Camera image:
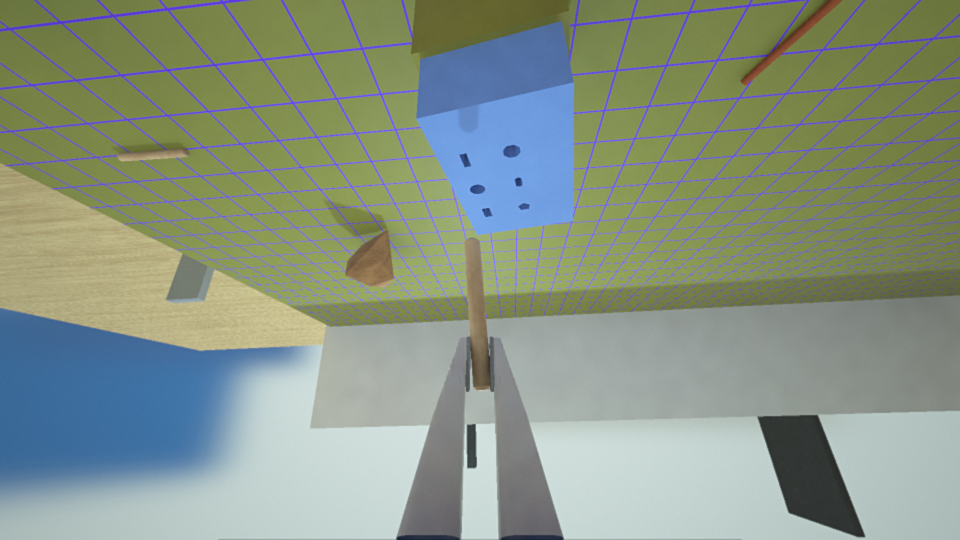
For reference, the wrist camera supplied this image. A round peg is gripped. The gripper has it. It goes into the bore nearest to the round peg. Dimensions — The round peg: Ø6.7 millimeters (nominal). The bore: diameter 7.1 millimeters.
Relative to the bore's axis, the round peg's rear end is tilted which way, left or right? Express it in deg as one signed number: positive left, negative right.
-2.6

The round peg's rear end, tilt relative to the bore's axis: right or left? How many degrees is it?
Right, 2.6°

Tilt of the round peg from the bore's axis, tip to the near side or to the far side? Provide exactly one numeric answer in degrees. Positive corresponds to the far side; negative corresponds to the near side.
0.0

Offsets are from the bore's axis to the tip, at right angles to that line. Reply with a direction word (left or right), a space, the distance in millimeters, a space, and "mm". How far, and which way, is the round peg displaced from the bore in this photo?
left 3.0 mm

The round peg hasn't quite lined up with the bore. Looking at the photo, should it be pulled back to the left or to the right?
It should be pulled back to the right.

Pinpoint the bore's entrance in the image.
(477, 189)

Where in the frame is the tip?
(471, 240)

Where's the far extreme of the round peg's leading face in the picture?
(472, 242)

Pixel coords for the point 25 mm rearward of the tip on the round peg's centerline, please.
(475, 295)

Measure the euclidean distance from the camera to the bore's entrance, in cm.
16.0 cm

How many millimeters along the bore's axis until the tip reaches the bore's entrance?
26.3 mm

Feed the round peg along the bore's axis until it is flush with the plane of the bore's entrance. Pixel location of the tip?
(471, 189)
